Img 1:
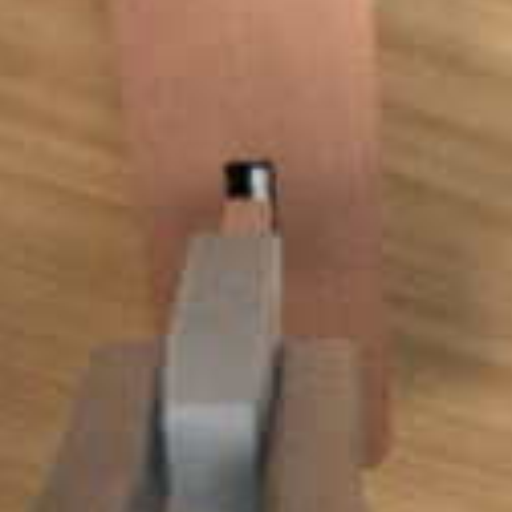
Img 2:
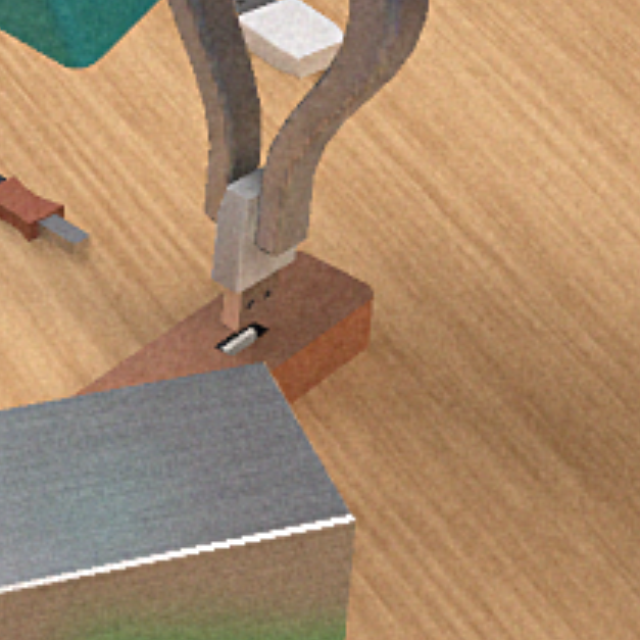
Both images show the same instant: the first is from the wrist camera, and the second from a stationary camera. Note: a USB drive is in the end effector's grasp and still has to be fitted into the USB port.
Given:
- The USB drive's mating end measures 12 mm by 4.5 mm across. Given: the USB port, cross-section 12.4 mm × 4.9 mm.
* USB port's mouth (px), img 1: [252, 216]
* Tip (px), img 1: [251, 253]
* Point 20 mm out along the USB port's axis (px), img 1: [240, 320]
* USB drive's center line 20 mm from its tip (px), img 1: [232, 373]
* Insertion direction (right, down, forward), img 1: [-0.03, -0.39, 0.92]
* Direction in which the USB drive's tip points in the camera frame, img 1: [0.00, -0.41, 0.91]
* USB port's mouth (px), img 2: [242, 338]
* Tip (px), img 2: [248, 316]
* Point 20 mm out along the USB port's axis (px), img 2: [246, 260]
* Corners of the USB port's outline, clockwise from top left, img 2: [213, 346], [251, 320], [270, 329], [232, 356]
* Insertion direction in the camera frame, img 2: [-0.10, 0.80, 0.59]
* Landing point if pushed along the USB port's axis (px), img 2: [247, 334]
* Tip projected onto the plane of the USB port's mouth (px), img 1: [254, 231]
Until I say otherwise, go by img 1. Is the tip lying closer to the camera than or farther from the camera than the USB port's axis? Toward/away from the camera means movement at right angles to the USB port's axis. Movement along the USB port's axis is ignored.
Farther
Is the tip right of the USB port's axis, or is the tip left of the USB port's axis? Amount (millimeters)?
0 mm
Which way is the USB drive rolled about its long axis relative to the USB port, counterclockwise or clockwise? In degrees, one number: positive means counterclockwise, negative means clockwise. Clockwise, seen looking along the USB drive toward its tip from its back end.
-3
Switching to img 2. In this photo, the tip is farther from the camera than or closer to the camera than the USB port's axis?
Farther
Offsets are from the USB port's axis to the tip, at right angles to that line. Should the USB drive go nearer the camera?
Yes
